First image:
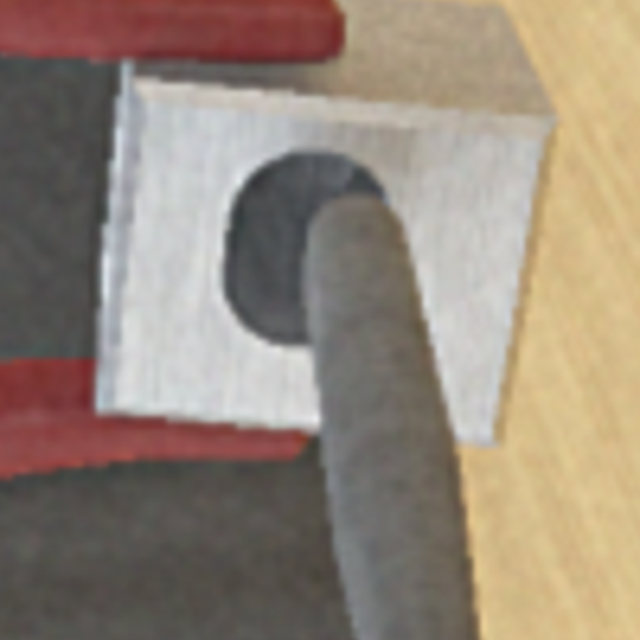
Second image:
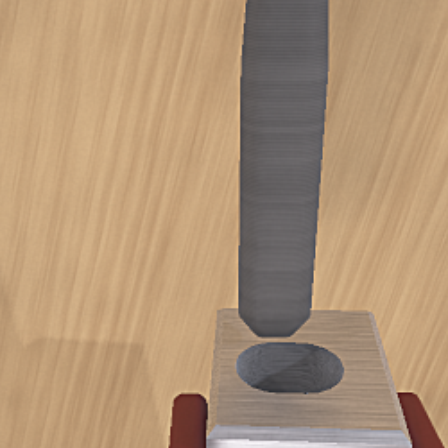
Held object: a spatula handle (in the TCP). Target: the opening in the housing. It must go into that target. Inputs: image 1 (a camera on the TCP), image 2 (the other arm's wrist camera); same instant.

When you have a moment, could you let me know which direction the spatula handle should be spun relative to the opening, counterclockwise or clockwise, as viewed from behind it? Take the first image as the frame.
Clockwise

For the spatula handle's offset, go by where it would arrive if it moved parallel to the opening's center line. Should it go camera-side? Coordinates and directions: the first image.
No.

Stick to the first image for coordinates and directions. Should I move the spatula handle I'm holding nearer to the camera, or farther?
I should move it farther.

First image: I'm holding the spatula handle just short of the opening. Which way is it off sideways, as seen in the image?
Right.
